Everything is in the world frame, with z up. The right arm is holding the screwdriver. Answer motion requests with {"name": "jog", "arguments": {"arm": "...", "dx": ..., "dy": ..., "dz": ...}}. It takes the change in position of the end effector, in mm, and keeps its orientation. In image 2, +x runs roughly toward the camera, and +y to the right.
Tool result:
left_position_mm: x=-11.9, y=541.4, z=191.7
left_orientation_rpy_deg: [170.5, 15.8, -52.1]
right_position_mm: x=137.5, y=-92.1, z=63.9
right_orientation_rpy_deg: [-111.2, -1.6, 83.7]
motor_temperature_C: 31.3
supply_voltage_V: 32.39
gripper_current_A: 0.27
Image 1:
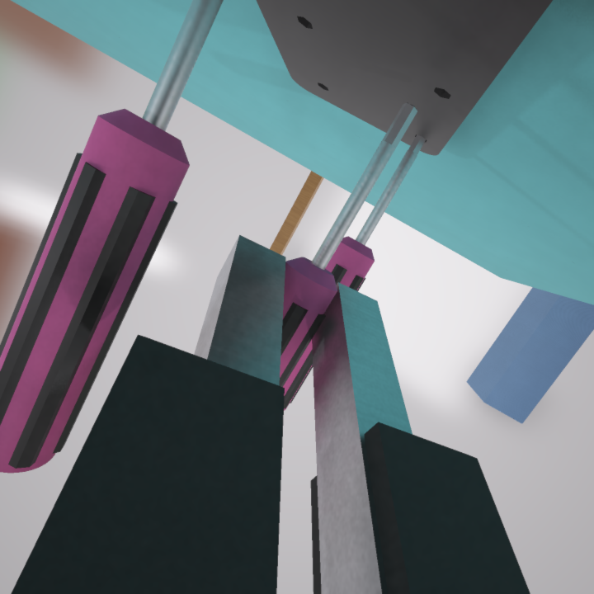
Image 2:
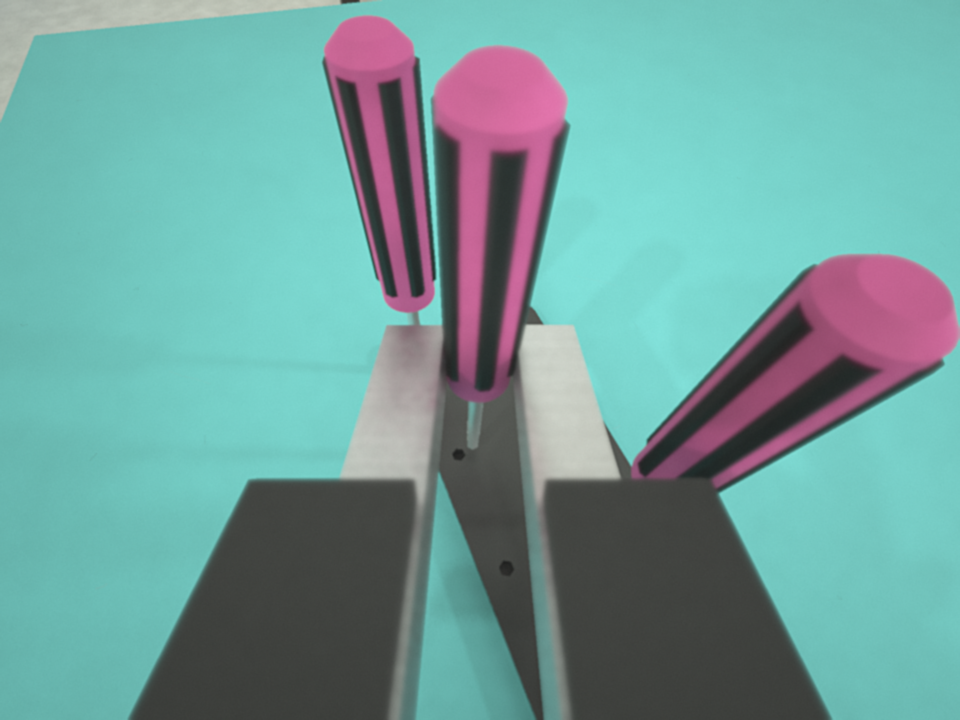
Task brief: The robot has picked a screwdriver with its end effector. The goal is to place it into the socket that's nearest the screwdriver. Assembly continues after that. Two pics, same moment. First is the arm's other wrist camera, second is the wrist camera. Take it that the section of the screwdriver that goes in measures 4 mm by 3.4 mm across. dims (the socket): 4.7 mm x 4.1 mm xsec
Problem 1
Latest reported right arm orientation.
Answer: [-111.2, -1.6, 83.7]

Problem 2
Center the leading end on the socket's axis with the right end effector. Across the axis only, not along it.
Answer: {"name": "jog", "arguments": {"arm": "right", "dx": 1.0, "dy": -4.8, "dz": 0.0}}
